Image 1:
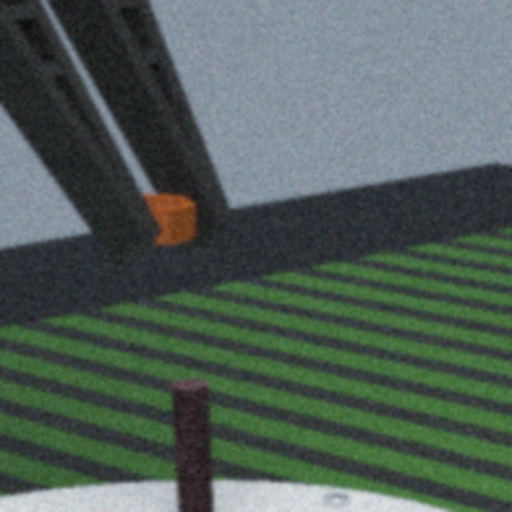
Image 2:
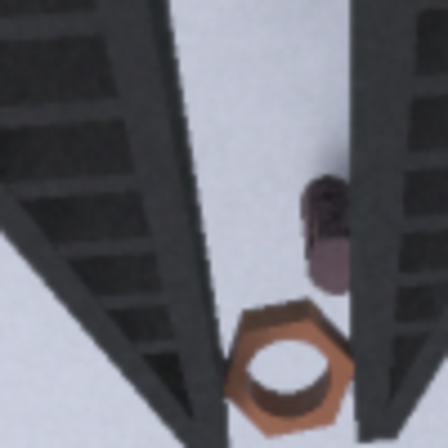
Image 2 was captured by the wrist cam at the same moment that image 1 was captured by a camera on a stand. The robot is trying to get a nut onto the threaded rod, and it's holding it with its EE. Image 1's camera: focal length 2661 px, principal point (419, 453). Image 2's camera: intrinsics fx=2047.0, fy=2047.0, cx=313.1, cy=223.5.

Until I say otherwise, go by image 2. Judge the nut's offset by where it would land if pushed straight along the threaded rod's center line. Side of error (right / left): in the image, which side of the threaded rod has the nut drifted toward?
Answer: Left

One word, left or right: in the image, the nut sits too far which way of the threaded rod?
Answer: left

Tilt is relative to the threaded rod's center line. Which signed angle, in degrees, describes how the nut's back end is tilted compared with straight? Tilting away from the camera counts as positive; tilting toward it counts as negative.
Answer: +5°
